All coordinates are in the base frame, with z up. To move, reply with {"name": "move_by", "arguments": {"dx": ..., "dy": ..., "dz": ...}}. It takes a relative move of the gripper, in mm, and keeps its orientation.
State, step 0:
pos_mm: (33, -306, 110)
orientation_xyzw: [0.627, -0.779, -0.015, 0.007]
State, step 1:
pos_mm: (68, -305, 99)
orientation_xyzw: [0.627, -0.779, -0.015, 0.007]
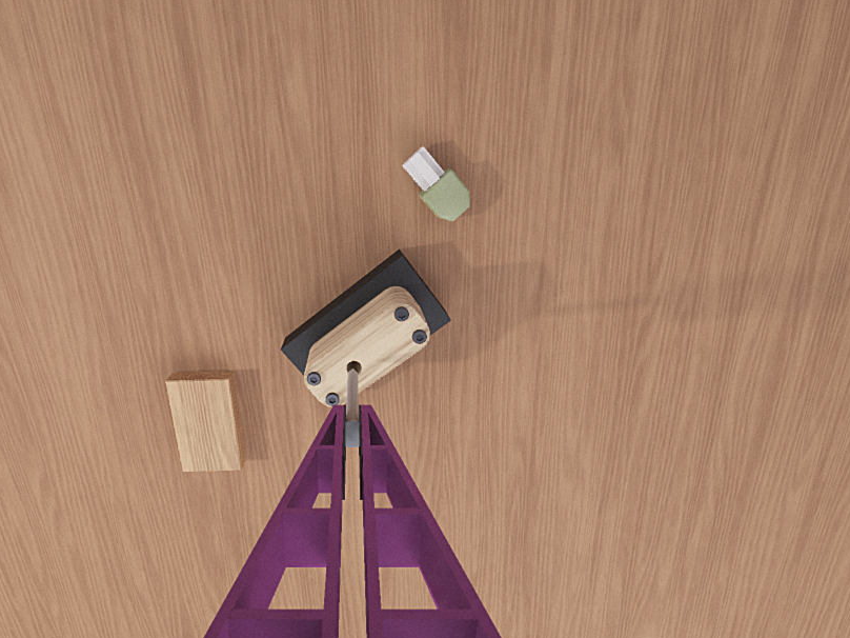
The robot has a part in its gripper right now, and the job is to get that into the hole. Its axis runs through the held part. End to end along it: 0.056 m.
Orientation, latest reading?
[0.627, -0.779, -0.015, 0.007]
